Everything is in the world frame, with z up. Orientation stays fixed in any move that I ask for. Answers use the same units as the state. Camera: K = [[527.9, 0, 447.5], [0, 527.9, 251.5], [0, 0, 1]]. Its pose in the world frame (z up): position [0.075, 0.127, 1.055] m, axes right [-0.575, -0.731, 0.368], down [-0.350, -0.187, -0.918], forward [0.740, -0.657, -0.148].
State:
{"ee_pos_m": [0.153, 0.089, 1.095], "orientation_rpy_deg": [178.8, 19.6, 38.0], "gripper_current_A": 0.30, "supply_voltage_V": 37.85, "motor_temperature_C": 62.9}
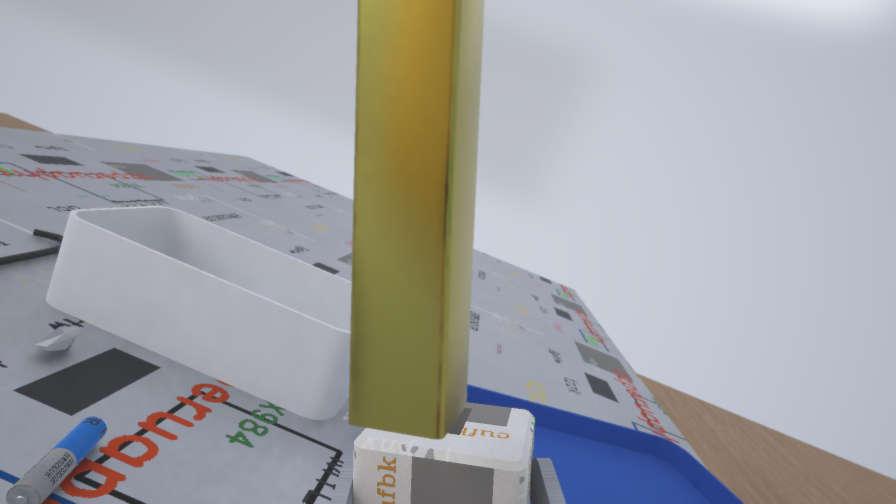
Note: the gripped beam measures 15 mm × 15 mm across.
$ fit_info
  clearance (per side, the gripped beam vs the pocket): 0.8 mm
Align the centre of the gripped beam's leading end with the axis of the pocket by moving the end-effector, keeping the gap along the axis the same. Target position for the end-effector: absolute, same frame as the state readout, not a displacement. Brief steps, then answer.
Now at [0.153, 0.089, 1.095]
Move by [0.035, -0.033, -0.002]
x: 0.153 + 0.035 = 0.188
y: 0.089 - 0.033 = 0.056
z: 1.095 - 0.002 = 1.093
Final answer: [0.188, 0.056, 1.093]
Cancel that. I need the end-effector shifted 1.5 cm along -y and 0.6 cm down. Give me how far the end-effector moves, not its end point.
[0.000, -0.015, -0.006]
